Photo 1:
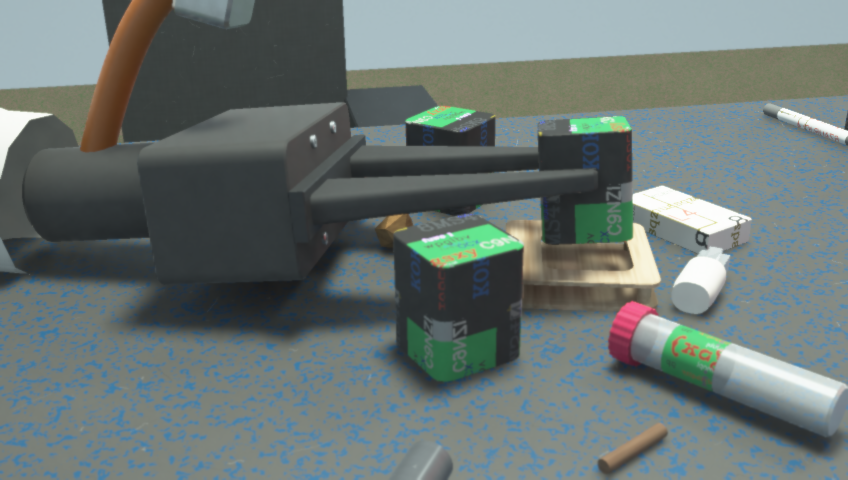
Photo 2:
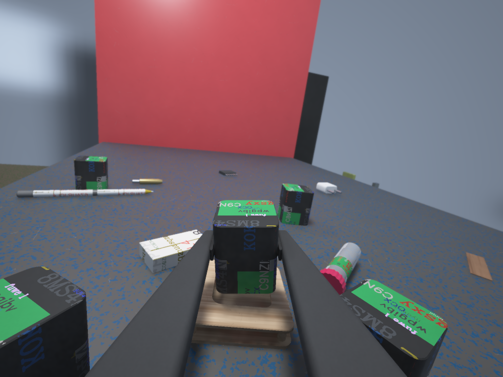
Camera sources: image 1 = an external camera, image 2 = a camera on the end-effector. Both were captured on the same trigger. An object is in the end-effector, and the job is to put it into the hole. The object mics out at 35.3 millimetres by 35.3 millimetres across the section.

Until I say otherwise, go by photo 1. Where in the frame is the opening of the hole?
(585, 251)

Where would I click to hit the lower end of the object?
(586, 231)

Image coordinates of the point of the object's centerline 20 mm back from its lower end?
(584, 183)

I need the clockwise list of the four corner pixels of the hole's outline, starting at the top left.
(540, 232), (625, 234), (635, 271), (542, 268)

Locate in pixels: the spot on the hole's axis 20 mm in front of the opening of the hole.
(588, 206)

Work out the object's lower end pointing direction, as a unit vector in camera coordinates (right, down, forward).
[0.08, 0.96, 0.28]

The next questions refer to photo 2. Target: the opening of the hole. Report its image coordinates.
(242, 285)

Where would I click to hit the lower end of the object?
(245, 273)

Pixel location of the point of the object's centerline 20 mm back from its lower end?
(245, 246)

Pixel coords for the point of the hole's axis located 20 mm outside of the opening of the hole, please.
(245, 258)

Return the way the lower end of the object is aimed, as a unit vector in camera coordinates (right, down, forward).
[0.00, 0.94, 0.33]

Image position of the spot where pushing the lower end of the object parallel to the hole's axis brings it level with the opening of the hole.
(244, 286)

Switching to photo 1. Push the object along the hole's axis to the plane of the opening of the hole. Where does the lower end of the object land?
(584, 252)

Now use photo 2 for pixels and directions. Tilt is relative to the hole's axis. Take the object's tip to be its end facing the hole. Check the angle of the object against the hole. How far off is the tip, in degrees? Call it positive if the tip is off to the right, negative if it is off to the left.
+6.6°

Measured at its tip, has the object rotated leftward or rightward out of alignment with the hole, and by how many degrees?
Rightward, 6.6°

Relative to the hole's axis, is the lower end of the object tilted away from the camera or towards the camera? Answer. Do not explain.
Away

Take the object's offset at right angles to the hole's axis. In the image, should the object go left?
Yes

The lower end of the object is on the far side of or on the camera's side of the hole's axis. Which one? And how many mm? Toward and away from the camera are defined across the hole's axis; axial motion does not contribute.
0.4 mm to the camera's side

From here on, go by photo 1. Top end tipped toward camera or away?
away
